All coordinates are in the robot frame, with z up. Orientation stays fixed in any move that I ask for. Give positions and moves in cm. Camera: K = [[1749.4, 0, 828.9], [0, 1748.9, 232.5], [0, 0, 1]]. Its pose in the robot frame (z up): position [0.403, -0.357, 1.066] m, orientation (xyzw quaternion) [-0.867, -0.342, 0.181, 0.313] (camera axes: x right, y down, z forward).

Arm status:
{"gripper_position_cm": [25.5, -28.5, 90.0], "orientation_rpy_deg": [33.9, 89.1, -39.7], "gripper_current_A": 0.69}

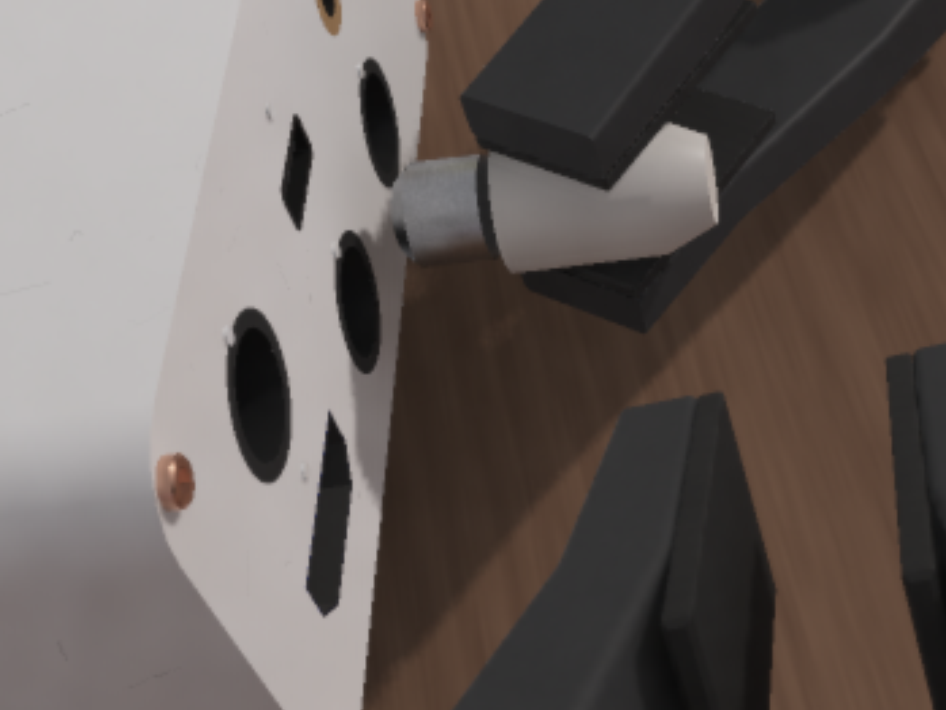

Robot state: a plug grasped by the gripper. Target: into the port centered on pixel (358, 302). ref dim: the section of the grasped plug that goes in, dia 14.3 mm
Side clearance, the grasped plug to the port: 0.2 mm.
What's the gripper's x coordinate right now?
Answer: 25.5 cm
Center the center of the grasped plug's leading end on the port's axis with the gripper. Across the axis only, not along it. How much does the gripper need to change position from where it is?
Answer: [0.9, -0.7, -0.3]
